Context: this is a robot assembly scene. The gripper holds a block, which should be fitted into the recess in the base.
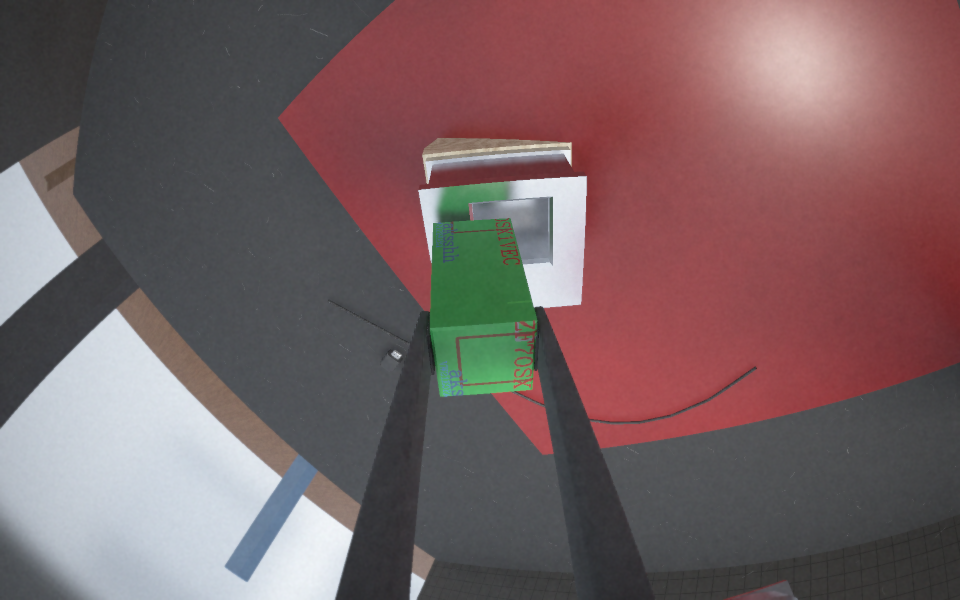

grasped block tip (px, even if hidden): [473, 252]
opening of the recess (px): [512, 235]
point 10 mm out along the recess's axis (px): [514, 246]
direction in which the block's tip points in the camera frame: [-0.07, -0.62, 0.78]
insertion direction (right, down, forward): [-0.02, -0.61, 0.79]
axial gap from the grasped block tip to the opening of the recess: 4.2 mm
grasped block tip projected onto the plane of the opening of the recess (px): [473, 247]
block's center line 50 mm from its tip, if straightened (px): [474, 320]
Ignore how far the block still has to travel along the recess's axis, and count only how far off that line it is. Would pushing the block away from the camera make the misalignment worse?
Yes
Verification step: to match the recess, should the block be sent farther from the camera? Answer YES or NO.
NO
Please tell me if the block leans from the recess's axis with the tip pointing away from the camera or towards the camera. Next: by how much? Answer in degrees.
towards, 1 degree
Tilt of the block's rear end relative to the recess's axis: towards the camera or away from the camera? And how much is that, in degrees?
away, 1 degree
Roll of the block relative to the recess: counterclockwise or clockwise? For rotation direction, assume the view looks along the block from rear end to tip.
clockwise
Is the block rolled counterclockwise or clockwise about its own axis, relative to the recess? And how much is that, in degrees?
clockwise, 3 degrees
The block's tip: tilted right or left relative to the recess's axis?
left
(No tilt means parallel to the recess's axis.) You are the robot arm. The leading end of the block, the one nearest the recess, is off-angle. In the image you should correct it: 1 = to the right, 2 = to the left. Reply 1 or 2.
1
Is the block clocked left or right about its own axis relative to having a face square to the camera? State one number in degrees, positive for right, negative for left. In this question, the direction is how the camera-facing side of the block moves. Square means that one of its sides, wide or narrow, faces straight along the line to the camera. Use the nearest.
+3
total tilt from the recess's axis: 3 degrees
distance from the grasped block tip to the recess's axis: 20.1 mm
